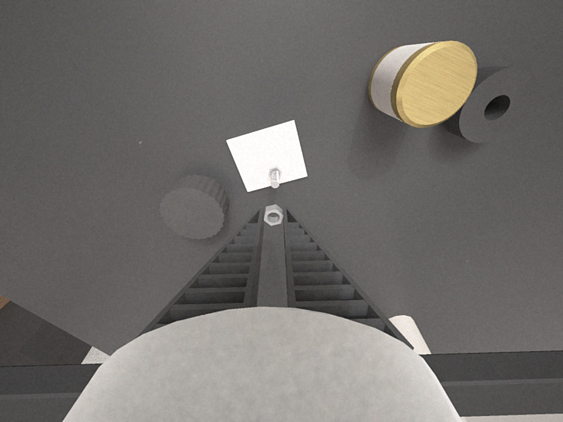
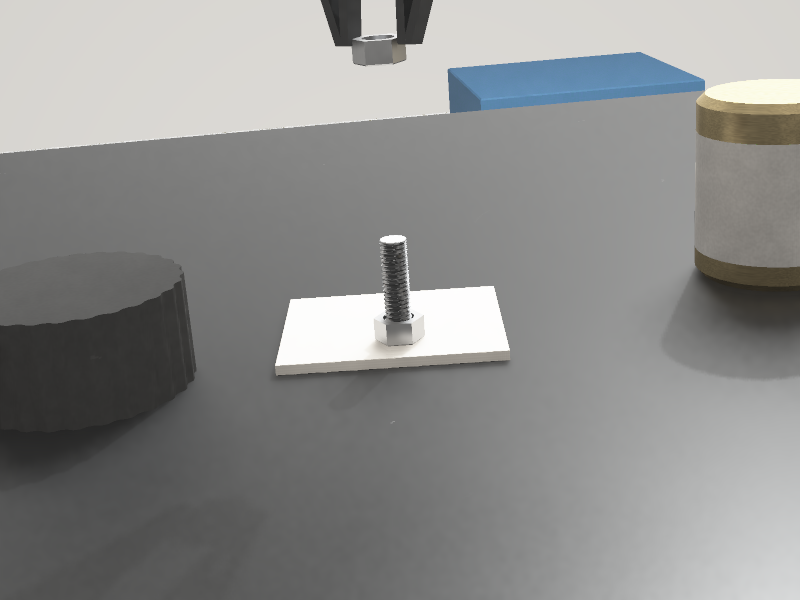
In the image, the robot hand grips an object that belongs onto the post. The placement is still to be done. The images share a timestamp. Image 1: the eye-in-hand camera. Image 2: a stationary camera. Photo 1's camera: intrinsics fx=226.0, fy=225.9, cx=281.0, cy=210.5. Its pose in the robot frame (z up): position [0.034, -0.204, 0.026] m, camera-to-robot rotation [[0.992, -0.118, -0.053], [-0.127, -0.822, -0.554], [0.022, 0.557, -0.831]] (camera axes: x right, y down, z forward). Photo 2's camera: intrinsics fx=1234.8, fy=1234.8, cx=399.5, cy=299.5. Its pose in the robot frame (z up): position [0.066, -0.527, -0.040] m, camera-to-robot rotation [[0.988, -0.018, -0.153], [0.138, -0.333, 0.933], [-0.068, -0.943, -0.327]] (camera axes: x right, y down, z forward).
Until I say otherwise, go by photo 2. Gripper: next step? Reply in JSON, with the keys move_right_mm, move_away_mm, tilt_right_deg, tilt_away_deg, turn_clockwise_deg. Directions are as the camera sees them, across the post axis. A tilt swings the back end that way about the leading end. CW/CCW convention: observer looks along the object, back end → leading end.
{"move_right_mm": 0.0, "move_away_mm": -2.3, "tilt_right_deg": 0, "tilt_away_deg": 0, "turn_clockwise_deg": 0}
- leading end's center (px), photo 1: (273, 212)
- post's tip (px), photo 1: (274, 184)
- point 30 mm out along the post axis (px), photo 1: (274, 208)
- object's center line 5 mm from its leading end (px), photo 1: (273, 217)
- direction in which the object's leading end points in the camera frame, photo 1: [-0.02, -0.56, 0.83]
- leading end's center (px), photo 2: (379, 62)
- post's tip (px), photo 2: (392, 238)
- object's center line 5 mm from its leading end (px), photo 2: (378, 37)
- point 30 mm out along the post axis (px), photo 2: (382, 99)
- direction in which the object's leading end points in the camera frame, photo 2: [0.07, 0.94, 0.33]
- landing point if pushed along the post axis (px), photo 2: (392, 235)
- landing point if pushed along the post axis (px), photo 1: (273, 181)

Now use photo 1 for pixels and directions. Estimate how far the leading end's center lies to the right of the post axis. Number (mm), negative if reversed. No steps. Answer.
-0.8

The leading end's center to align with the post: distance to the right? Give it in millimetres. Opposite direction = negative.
0.8
